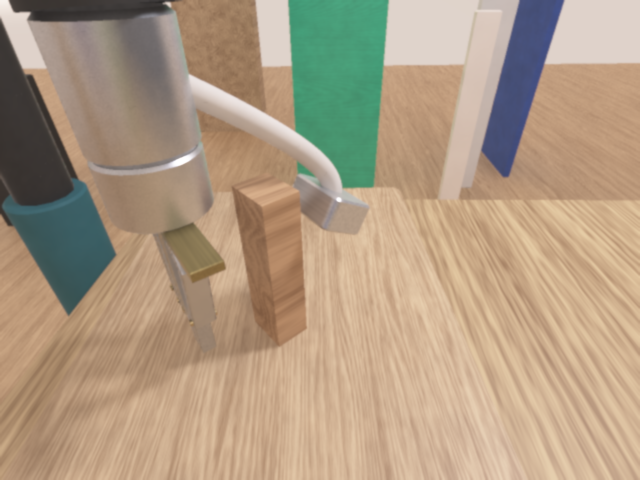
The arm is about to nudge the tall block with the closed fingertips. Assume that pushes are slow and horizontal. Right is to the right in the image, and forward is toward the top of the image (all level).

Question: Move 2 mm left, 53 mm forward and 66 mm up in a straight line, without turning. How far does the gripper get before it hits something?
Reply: All the way
